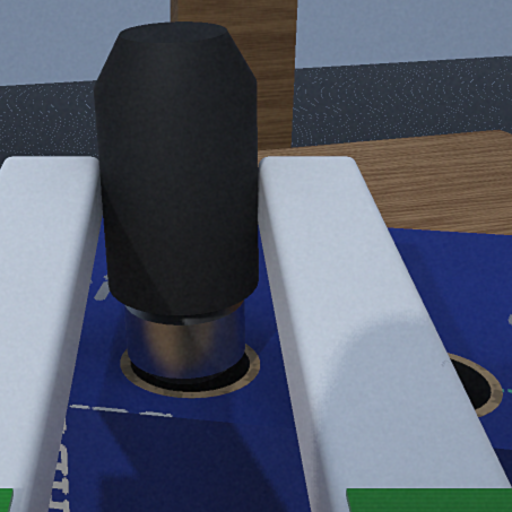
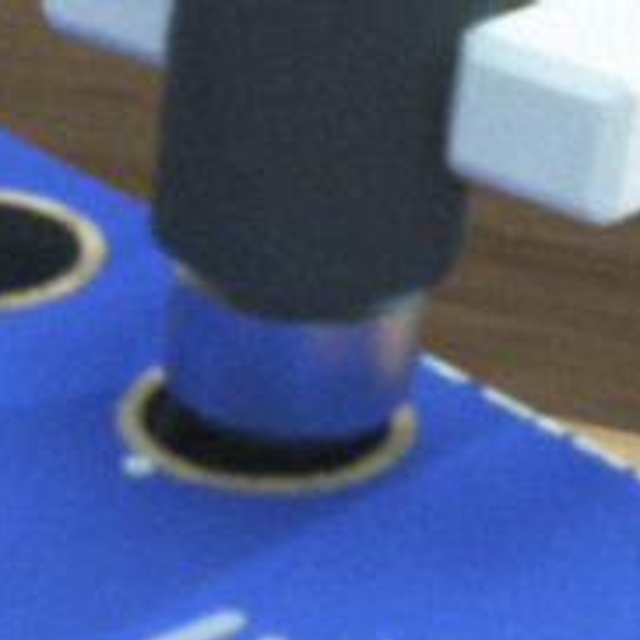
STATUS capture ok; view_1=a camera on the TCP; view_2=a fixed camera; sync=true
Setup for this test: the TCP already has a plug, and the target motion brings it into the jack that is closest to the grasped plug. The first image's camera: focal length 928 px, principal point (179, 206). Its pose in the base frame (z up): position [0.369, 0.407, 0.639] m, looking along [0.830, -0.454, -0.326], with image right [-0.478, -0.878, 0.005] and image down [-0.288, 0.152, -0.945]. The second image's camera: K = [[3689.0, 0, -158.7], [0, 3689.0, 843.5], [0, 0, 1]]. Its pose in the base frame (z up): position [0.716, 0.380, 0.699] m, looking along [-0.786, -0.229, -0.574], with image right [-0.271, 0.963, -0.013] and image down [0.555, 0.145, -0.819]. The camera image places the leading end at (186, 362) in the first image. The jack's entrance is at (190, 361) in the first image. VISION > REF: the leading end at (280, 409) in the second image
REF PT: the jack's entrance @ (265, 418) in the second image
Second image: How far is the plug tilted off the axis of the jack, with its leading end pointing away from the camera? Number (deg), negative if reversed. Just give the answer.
-1
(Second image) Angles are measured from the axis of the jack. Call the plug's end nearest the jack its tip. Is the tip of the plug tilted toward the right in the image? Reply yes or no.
no
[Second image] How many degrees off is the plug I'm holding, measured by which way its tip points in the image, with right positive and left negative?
-4°
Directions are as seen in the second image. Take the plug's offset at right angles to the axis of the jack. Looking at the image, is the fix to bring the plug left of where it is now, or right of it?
The fix is to bring it left.
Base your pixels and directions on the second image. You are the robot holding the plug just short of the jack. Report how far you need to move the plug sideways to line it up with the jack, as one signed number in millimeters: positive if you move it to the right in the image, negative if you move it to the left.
-1 mm
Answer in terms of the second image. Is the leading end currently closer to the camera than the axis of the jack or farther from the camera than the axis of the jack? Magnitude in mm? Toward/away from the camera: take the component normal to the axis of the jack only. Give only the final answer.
1 mm farther
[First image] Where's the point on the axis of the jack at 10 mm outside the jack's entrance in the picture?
(190, 302)
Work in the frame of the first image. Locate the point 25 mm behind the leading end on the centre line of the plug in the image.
(180, 210)
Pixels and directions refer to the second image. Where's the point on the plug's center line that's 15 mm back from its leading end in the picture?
(306, 220)
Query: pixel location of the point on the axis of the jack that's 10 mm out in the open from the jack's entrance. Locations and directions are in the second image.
(272, 294)
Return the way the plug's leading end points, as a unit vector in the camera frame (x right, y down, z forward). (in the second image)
[-0.05, 0.82, 0.57]
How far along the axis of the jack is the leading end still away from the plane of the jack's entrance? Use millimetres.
1 mm
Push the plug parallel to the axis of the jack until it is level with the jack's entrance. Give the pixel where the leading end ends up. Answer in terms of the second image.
(280, 415)
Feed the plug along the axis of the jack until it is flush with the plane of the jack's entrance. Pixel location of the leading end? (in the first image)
(186, 365)
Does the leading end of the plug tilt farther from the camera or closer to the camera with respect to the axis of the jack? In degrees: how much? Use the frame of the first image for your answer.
3 deg farther
